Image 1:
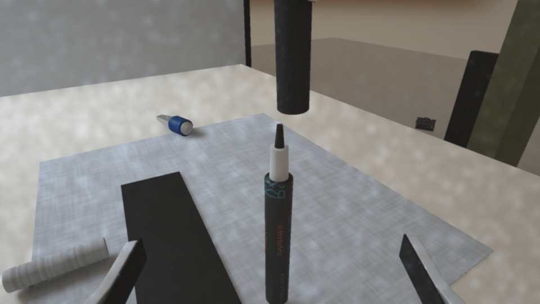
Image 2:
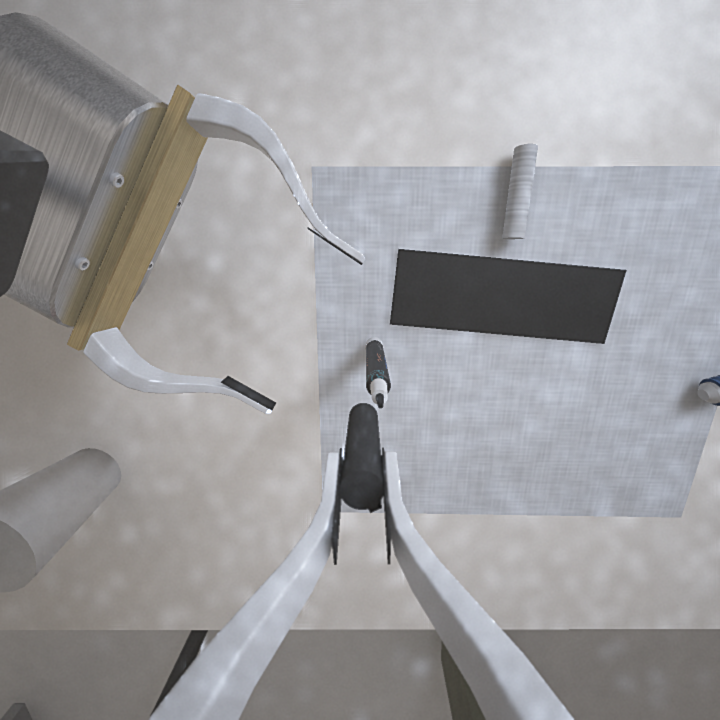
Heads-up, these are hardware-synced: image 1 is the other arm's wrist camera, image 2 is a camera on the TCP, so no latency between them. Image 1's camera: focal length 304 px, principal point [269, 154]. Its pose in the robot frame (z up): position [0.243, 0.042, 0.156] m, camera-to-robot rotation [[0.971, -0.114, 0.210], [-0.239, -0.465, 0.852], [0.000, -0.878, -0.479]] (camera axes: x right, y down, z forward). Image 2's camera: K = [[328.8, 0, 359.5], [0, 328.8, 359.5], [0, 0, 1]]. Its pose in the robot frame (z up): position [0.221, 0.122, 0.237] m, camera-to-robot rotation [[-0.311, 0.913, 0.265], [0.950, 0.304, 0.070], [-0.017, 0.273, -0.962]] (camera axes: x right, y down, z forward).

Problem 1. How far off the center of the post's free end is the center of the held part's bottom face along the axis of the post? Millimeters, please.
8 mm
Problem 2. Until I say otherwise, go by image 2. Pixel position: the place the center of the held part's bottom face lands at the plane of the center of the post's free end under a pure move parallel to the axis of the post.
[363, 407]
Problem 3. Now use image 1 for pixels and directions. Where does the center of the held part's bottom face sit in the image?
[293, 109]
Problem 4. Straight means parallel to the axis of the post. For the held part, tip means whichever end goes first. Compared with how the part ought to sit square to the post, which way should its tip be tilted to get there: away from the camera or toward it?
Toward it
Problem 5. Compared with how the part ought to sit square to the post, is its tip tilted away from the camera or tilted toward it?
Away from the camera
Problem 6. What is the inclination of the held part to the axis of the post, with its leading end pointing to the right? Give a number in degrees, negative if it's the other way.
+2
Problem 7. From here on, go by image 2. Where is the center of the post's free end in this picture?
[380, 405]
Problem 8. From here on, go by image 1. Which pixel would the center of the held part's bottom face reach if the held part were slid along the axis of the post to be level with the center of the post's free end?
[292, 130]
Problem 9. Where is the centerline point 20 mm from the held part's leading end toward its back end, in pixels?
[293, 50]
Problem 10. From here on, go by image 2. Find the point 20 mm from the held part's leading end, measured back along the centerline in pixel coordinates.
[362, 439]
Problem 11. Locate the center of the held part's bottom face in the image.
[363, 416]
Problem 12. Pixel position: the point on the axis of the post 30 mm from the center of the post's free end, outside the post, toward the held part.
[384, 443]
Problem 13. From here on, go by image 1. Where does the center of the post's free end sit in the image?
[279, 124]
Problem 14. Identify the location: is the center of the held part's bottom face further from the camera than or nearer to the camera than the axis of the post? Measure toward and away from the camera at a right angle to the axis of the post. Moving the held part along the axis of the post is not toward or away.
nearer
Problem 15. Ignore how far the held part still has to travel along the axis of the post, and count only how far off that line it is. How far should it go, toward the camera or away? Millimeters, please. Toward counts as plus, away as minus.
-5 mm
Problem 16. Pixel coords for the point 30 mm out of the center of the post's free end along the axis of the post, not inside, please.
[281, 41]
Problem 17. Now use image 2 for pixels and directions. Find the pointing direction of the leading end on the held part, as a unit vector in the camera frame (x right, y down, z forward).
[0.02, -0.23, 0.97]
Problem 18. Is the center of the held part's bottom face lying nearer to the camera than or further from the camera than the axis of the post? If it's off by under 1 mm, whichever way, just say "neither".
neither
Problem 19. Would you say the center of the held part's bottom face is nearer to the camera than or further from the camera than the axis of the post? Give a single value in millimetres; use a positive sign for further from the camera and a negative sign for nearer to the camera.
0
